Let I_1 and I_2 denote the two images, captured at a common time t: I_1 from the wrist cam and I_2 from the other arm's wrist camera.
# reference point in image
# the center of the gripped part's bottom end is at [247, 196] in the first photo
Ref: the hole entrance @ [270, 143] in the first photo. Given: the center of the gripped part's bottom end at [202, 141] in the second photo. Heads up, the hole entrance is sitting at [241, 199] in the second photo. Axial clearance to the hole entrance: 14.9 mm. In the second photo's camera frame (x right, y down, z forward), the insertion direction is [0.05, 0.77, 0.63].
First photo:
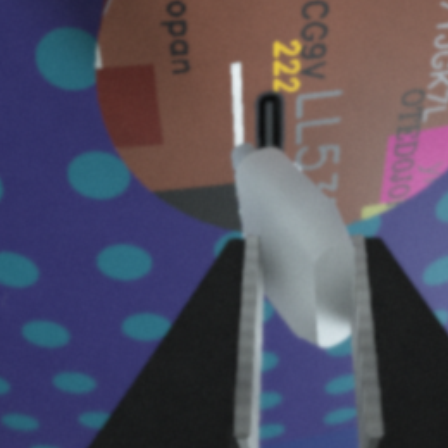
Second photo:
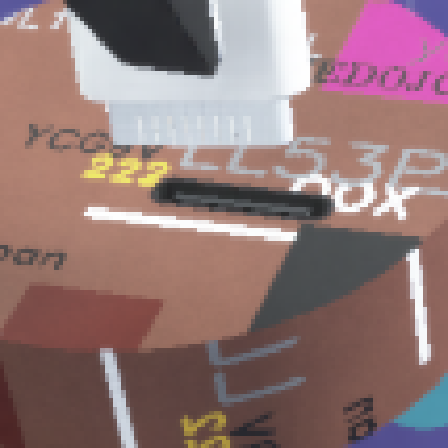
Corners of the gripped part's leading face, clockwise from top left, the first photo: [229, 146], [251, 139], [264, 239], [244, 247]
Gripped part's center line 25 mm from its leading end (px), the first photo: [323, 285]
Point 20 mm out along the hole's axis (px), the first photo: [293, 213]
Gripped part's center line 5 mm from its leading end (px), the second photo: [197, 103]
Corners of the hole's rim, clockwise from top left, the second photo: [163, 179], [332, 198], [322, 220], [150, 199]
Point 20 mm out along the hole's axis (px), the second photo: [220, 76]
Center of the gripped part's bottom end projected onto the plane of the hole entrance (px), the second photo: [219, 232]
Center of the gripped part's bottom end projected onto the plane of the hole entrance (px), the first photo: [235, 145]

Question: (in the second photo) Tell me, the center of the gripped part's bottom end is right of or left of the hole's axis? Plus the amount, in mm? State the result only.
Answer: Left, 4 mm

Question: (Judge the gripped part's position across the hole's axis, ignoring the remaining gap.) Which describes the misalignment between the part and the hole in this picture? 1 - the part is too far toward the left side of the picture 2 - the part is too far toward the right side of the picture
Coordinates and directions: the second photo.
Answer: 1

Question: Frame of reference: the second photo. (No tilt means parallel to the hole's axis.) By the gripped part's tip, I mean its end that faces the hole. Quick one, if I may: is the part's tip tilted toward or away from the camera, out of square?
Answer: Toward

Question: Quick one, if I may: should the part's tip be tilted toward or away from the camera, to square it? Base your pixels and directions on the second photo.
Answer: Away

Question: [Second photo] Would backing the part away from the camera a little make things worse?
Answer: No

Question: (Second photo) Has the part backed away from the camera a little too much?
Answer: No

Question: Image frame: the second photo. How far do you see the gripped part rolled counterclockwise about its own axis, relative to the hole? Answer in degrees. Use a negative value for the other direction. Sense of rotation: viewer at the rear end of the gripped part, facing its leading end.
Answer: 2.3

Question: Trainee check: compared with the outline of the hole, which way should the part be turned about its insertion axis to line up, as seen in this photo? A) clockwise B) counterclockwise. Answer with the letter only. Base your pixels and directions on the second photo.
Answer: A

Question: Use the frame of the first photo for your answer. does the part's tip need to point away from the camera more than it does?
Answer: no

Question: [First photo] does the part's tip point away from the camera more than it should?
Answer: yes
